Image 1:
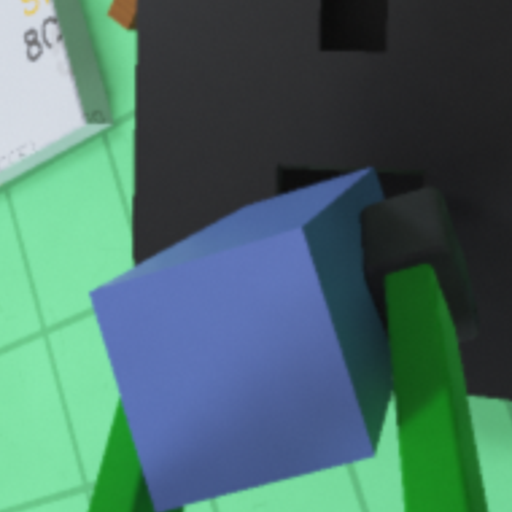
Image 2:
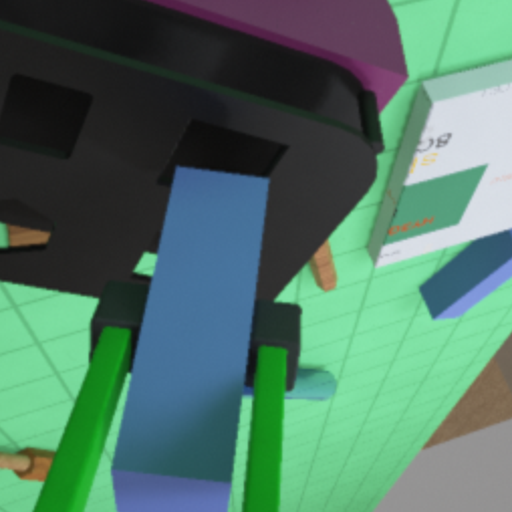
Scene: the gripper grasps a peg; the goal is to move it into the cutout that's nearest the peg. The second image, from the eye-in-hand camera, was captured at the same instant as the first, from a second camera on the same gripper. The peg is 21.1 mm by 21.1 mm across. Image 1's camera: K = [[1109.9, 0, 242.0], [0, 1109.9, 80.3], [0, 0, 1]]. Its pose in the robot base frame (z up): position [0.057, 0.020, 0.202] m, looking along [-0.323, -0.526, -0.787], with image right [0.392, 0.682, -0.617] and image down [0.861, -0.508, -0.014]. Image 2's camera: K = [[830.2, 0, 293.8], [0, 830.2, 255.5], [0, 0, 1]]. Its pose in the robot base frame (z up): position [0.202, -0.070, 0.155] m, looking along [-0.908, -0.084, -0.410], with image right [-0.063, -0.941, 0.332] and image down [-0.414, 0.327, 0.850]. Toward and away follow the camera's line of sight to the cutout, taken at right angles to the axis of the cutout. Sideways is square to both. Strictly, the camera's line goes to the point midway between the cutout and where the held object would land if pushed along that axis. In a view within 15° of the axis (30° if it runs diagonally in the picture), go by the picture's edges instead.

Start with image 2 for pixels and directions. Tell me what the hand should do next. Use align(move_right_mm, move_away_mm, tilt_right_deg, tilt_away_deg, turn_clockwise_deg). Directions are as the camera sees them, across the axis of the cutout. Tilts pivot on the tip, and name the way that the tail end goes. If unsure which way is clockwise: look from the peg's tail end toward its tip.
align(0.2, -0.2, 8, 4, 19)
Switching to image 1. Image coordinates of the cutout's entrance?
(348, 244)
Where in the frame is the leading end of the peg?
(330, 252)
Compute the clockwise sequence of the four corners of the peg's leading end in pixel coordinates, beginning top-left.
(245, 206), (373, 166), (417, 299), (286, 336)
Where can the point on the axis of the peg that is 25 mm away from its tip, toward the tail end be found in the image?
(305, 280)
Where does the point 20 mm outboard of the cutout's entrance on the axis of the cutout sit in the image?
(313, 261)
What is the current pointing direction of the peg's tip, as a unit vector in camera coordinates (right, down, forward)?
[0.20, 0.00, 0.98]
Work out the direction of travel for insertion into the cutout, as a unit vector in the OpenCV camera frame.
[0.35, 0.01, 0.94]
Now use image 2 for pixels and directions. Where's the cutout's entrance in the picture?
(221, 165)
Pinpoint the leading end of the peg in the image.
(220, 203)
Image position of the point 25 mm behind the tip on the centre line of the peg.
(206, 288)
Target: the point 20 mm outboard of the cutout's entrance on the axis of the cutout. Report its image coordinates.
(222, 231)
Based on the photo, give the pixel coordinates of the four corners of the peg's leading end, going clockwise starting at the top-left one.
(176, 166), (269, 178), (261, 236), (176, 225)
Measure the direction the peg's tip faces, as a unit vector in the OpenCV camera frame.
[0.07, -0.79, 0.61]
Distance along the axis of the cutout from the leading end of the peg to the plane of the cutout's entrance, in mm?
11.5 mm
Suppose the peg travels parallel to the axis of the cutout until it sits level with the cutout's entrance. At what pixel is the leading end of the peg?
(220, 165)
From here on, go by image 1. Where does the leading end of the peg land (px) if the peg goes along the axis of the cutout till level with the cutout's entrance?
(349, 242)
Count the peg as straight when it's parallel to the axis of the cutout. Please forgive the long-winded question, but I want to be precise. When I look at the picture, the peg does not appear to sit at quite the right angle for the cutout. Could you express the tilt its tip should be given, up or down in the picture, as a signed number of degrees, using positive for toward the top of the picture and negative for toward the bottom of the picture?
-4°
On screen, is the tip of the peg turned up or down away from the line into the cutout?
up
